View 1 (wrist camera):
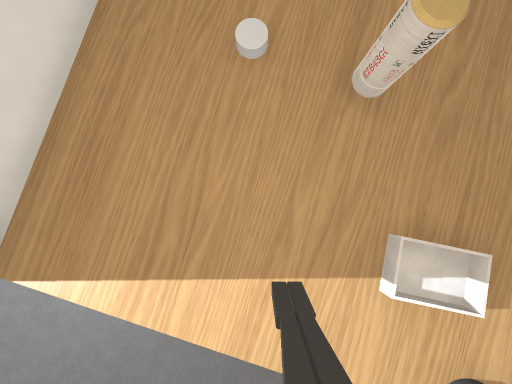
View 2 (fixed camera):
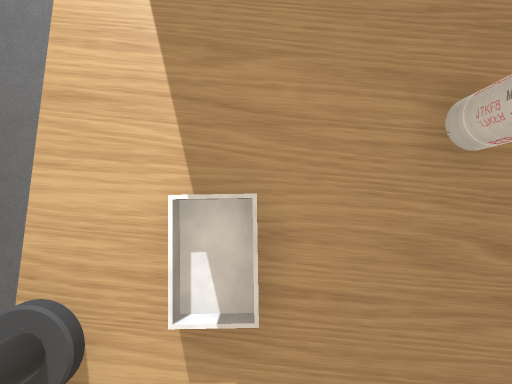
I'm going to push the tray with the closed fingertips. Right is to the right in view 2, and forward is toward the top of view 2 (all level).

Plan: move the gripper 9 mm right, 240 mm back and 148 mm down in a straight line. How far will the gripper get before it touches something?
All the way
